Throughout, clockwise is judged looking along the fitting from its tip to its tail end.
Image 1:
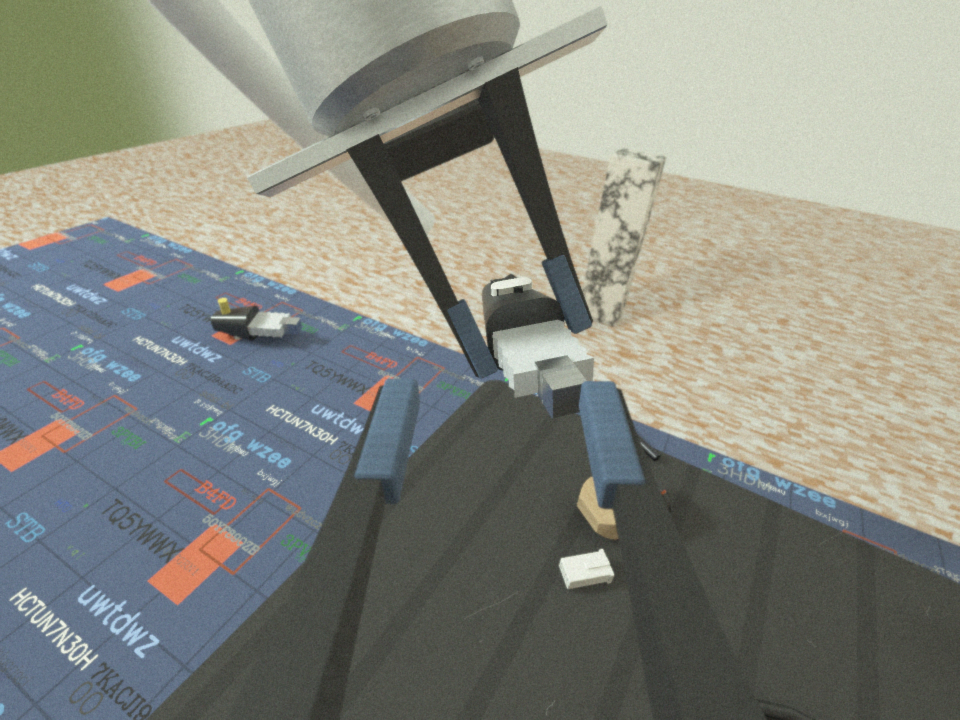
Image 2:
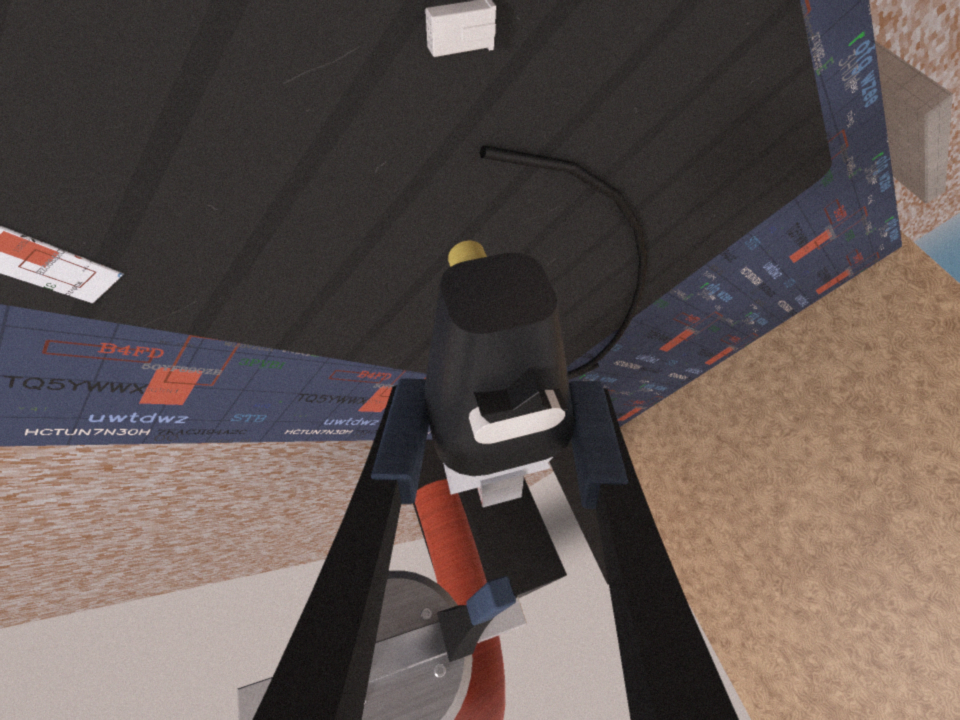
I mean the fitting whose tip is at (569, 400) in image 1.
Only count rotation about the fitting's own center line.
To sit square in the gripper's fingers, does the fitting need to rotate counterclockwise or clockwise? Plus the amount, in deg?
17° counterclockwise
